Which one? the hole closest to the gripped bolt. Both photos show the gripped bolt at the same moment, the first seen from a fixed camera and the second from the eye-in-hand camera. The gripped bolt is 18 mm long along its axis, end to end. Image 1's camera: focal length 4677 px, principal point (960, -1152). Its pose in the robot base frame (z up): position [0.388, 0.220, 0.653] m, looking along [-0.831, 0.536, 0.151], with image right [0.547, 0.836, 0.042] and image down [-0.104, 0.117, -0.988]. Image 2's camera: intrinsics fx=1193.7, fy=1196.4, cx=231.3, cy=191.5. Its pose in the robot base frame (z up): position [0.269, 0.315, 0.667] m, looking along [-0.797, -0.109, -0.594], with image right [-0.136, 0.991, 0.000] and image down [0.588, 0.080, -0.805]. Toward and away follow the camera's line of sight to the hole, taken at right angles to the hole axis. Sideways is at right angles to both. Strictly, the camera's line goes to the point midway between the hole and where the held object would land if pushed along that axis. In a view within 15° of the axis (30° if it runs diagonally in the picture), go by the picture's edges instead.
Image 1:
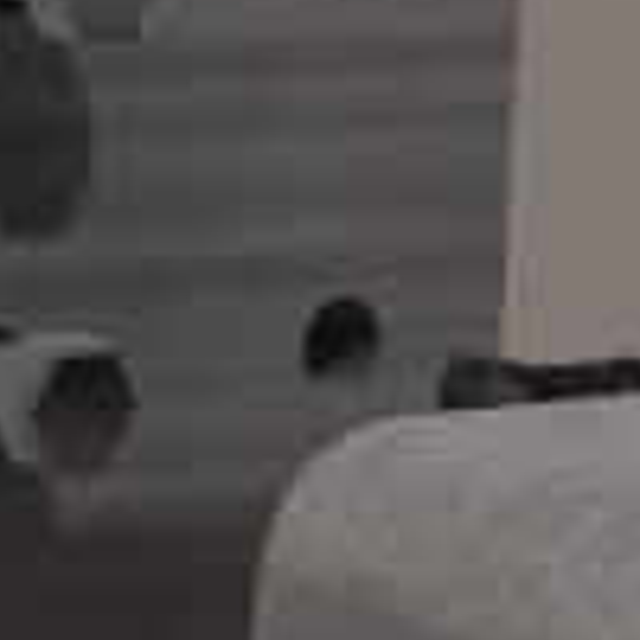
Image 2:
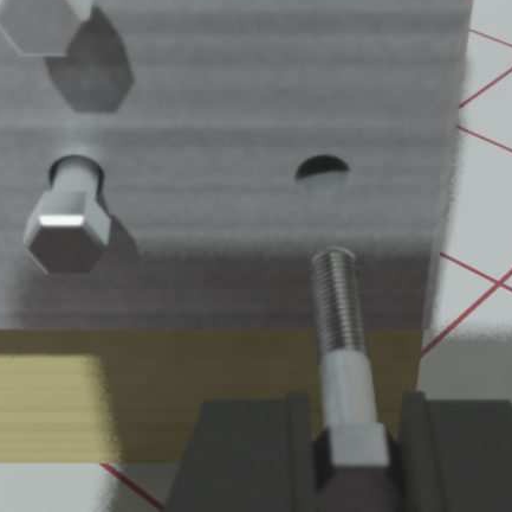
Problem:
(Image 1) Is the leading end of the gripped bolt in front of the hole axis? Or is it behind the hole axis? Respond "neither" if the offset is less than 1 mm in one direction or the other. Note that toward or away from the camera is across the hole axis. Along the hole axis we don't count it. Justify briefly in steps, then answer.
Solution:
Image 1: leading end at (464, 385), hole at (341, 345)
Image 2: leading end at (333, 264), hole at (323, 178)
Let g be the gap along the axis, d the offset away from image 1's camera, and s the offset downward in image 1
s ≈ 0.2 mm
In image 1 it looks 5.3 mm out along the axis: 0.58 g + 0.82 d = 5.3
In image 2 it looks 0.1 mm across the axis (right is positive): 0.91 d - 0.4 s = 0.1
Solving: g = 8.9 mm, d = 0.2 mm
=> neither
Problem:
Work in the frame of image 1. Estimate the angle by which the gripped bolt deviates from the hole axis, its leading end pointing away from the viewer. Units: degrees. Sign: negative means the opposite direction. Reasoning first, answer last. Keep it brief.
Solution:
If it were straight, the gripped bolt would be seen about 37° from end-on
It's seen about 37° from end-on
Its back end leans 37 - 37 = 0°
=> 0
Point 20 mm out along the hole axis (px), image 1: (625, 423)
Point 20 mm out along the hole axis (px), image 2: (345, 390)
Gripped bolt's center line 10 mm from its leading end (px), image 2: (345, 378)
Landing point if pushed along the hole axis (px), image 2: (324, 181)
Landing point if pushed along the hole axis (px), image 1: (343, 352)
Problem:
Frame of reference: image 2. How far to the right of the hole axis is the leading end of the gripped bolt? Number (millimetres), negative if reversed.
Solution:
0.1
